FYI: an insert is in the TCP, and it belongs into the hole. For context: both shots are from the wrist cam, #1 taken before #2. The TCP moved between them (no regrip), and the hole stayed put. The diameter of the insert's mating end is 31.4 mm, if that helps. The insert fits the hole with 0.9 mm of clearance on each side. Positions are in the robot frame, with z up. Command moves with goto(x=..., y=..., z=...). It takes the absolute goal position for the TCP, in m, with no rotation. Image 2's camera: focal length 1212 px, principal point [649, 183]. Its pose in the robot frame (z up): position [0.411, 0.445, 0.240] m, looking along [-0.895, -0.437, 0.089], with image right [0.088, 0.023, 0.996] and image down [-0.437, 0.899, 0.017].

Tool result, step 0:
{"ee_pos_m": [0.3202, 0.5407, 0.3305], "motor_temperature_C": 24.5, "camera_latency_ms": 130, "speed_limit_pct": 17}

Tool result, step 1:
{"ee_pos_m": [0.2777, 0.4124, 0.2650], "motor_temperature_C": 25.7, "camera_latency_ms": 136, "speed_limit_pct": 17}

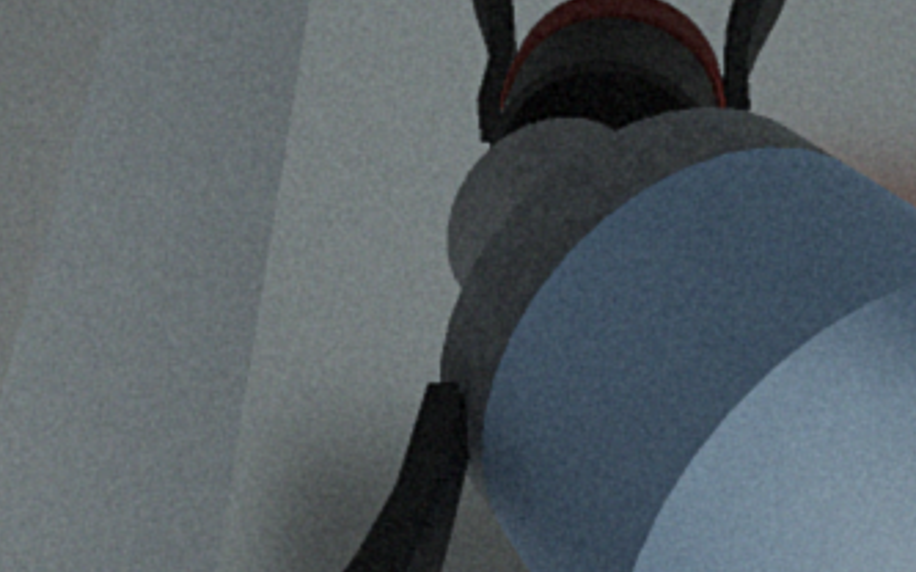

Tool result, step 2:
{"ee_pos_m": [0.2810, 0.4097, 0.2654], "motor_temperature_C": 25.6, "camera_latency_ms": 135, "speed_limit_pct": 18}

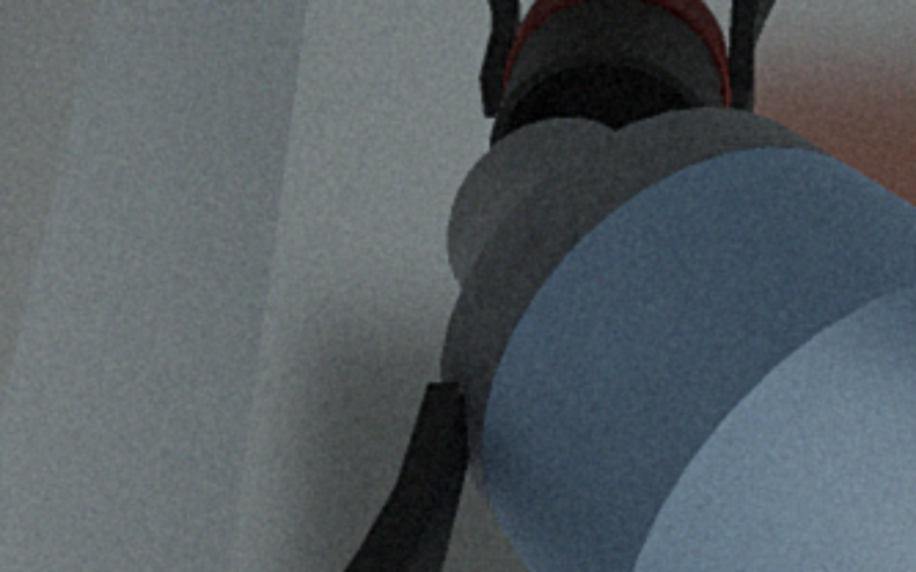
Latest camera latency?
135 ms
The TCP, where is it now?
[0.2810, 0.4097, 0.2654]
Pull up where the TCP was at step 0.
[0.3202, 0.5407, 0.3305]
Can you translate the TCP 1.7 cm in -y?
goto(x=0.2810, y=0.3927, z=0.2654)
